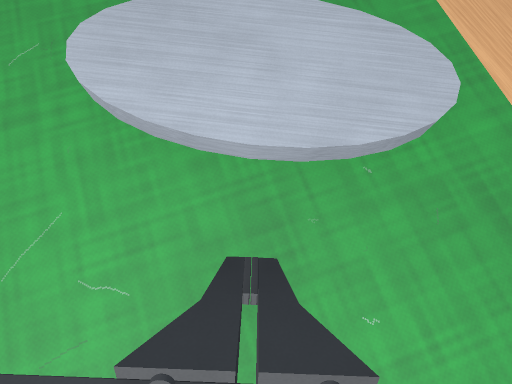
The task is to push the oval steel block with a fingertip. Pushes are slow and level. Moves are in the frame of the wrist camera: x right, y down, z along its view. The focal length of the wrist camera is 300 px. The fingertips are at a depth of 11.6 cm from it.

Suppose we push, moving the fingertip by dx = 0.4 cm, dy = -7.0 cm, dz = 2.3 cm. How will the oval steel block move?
It slides along with almost no turn.

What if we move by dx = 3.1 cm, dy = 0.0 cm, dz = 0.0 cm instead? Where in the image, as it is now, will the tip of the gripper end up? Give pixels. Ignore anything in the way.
[332, 261]
